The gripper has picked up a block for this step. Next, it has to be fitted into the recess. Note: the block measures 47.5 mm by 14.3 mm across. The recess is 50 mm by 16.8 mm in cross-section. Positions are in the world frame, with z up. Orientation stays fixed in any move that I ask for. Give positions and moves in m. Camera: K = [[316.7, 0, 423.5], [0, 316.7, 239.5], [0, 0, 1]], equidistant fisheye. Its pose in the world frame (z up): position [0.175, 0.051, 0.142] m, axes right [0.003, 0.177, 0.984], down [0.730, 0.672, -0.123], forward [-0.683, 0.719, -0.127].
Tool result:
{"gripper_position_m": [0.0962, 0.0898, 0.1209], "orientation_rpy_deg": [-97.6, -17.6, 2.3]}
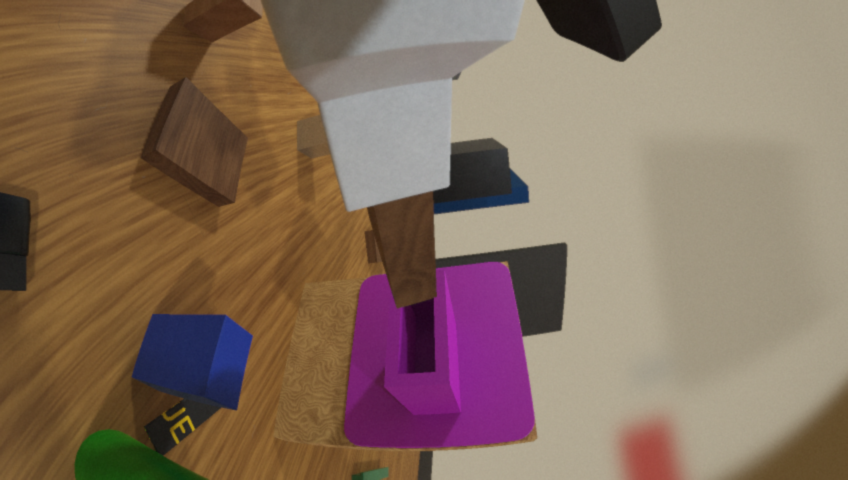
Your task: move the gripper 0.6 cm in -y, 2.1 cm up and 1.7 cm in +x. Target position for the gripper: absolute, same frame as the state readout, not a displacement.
[0.1132, 0.0838, 0.1419]

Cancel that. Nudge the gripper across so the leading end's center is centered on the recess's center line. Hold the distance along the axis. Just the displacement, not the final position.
[0.0083, 0.0000, -0.0012]

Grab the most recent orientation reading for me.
[-97.6, -17.6, 2.3]
